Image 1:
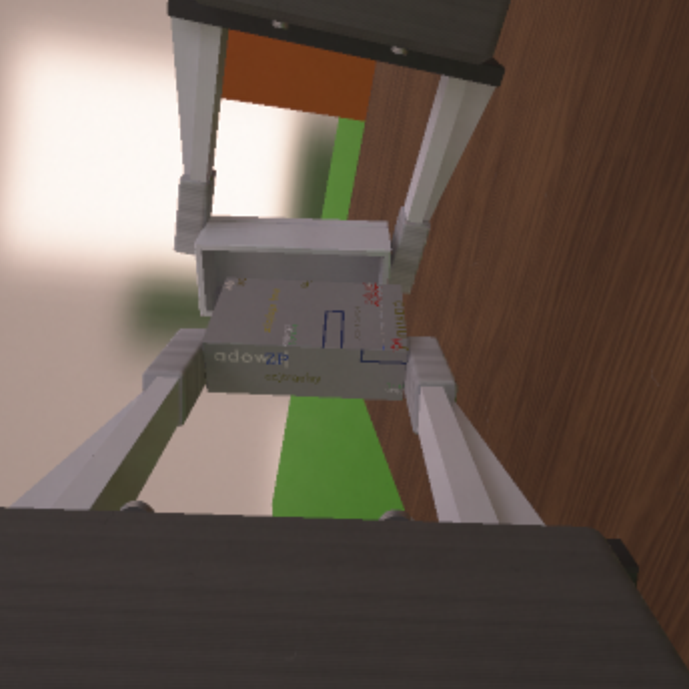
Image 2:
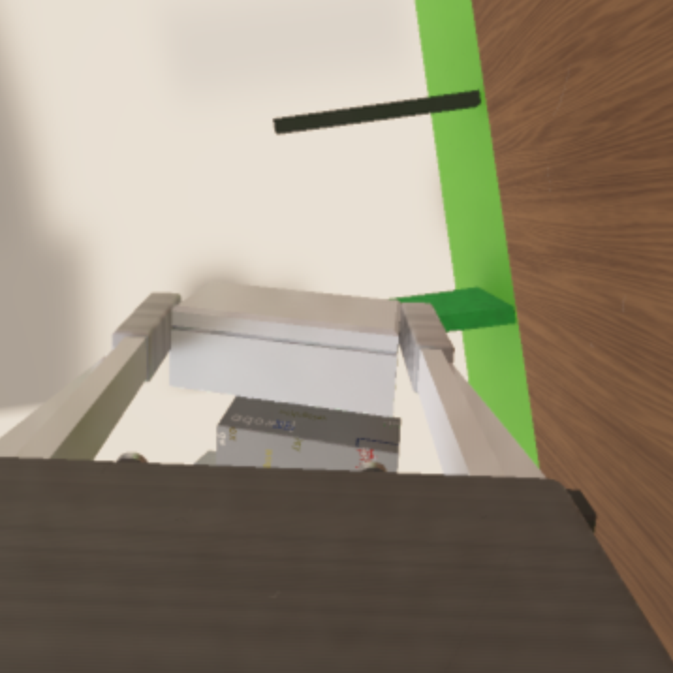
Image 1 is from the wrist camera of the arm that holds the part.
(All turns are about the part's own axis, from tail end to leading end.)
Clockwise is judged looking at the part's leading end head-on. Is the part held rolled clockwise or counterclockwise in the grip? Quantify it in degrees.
0.0°
